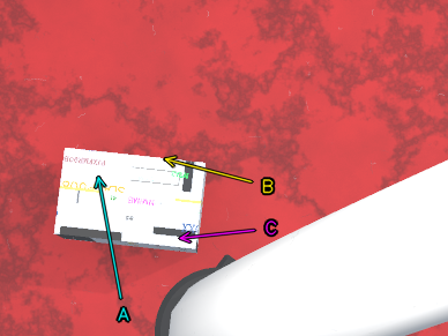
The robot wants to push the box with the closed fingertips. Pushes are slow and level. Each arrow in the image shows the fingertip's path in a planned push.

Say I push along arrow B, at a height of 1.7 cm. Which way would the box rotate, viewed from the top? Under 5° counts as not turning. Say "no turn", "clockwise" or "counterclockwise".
counterclockwise
